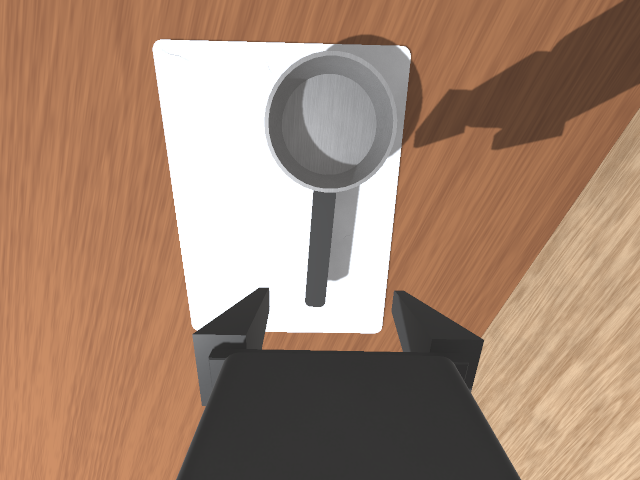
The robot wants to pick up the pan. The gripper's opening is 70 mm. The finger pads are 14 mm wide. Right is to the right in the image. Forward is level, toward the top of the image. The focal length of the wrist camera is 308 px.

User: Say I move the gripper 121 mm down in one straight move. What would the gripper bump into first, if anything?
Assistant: Nothing

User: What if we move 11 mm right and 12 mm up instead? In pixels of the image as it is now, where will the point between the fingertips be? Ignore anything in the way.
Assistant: (352, 311)

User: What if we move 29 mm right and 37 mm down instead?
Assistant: (371, 270)

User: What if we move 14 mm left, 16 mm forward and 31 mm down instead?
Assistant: (308, 252)

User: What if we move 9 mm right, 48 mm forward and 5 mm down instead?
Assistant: (349, 215)

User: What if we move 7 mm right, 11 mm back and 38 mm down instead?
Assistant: (339, 284)

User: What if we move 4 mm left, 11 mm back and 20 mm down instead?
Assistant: (323, 298)

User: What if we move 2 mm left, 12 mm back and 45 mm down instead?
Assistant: (326, 281)

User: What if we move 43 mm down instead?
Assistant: (328, 267)
